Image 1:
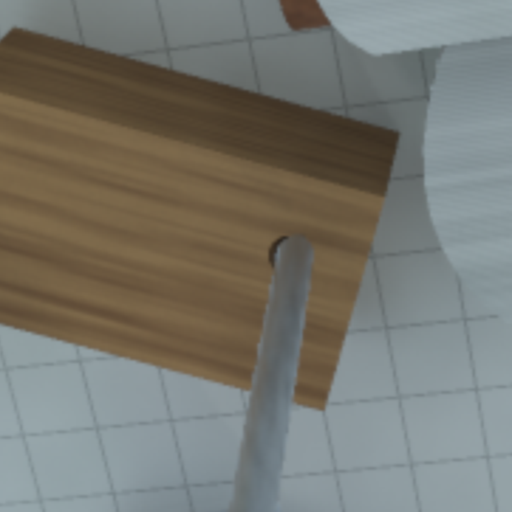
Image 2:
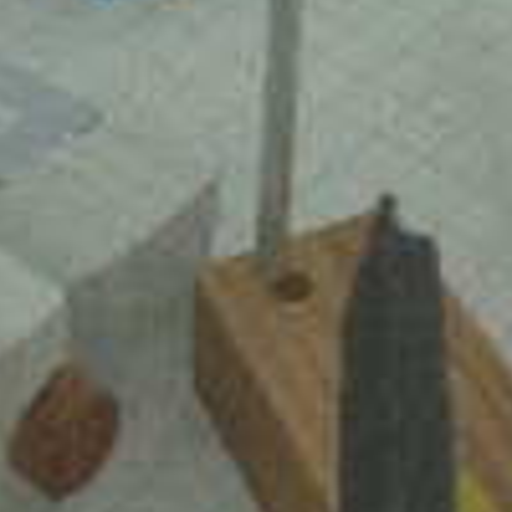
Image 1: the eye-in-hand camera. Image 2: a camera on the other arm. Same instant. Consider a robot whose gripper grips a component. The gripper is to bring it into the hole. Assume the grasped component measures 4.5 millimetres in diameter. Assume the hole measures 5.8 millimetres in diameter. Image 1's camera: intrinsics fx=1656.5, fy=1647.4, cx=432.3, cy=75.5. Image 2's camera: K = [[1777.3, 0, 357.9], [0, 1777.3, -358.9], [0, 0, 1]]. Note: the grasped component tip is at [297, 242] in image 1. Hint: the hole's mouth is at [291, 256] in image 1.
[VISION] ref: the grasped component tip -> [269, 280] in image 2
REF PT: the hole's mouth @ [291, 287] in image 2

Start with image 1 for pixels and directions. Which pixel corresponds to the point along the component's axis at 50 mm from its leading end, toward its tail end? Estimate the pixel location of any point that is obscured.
[252, 507]
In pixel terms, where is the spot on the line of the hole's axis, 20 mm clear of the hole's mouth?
[265, 332]
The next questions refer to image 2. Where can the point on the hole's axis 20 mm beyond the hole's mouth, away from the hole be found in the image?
[294, 172]
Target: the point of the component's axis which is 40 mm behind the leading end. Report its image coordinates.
[285, 24]
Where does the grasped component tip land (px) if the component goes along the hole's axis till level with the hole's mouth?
[269, 293]
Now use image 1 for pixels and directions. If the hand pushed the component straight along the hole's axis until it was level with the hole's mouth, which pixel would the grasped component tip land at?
[300, 234]
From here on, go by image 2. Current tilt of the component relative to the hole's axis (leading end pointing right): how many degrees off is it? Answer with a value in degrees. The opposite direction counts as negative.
-2
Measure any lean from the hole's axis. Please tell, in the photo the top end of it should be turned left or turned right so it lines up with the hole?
left
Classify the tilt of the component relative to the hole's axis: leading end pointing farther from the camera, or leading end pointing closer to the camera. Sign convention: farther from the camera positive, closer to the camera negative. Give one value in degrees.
-6
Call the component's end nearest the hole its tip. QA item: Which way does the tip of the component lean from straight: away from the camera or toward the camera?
The tip leans 6° toward the camera.
